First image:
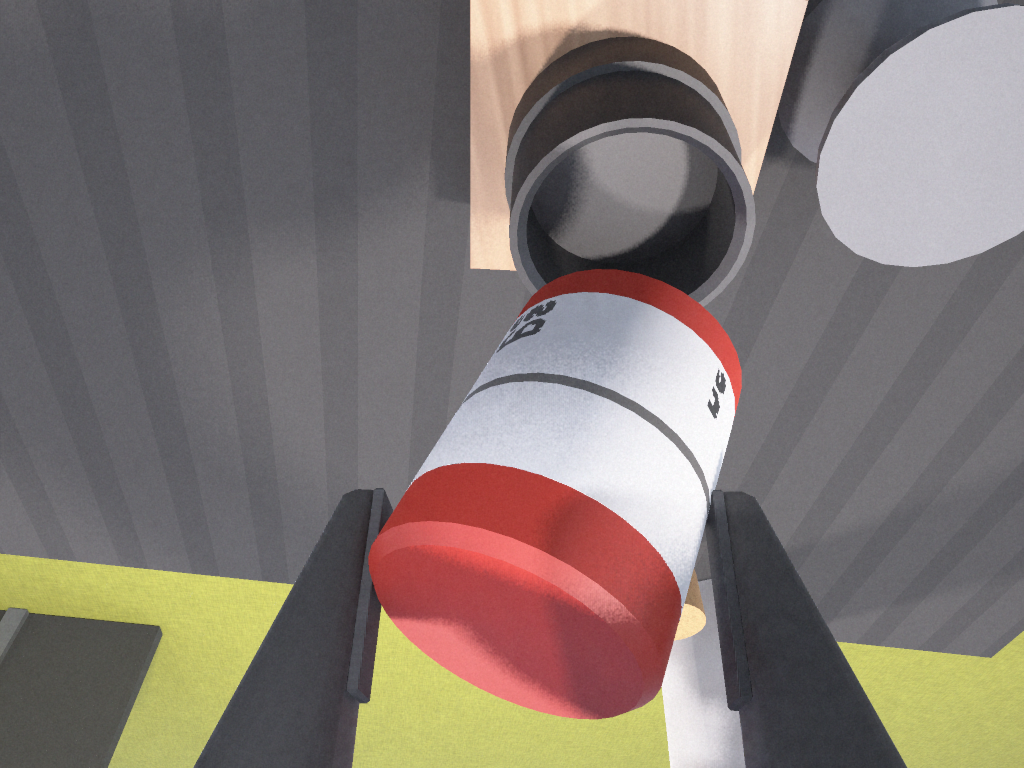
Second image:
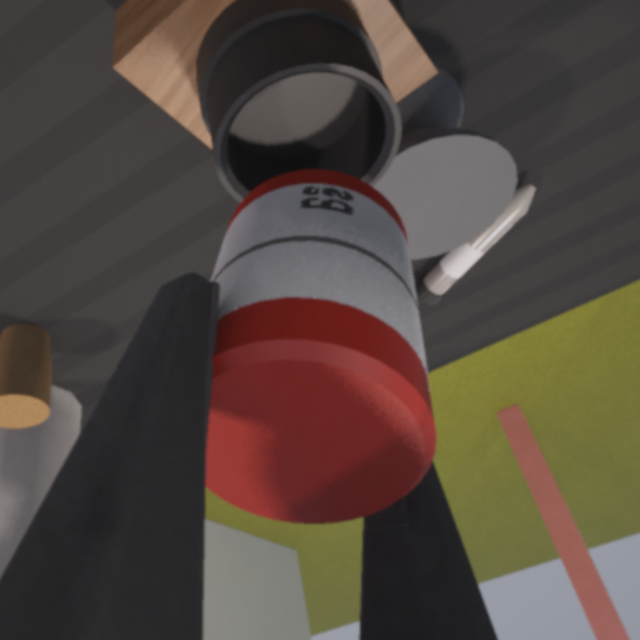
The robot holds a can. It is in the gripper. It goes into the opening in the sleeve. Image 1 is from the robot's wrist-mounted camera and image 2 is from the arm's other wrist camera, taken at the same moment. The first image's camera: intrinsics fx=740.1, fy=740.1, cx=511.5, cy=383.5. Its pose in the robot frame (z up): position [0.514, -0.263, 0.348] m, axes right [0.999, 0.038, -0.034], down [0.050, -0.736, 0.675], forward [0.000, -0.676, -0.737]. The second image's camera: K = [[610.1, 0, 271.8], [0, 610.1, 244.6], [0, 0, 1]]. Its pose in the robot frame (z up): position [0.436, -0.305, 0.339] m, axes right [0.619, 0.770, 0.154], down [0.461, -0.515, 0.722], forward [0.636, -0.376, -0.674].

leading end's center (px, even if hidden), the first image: (625, 360)
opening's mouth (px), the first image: (630, 237)
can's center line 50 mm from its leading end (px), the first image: (527, 581)
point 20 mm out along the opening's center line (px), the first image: (638, 290)
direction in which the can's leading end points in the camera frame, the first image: [0.38, -0.65, 0.66]
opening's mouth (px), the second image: (308, 149)
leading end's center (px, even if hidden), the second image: (316, 247)
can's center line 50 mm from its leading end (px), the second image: (302, 405)
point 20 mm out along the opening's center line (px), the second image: (323, 196)
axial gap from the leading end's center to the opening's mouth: 37 mm
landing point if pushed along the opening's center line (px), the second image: (289, 151)
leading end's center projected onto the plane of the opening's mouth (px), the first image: (612, 253)
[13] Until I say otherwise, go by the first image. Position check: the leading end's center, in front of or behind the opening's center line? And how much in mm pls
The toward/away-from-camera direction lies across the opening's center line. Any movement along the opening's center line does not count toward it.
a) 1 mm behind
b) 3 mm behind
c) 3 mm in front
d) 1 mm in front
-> b
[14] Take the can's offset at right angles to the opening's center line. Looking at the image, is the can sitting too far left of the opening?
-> Yes
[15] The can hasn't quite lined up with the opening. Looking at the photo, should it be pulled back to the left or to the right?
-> It should be pulled back to the right.
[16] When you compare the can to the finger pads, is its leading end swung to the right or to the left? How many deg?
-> right, 21 deg
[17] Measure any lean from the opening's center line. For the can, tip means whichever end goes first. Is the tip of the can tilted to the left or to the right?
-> The tip is tilted to the right.
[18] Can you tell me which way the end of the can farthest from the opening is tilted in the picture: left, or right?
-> Left
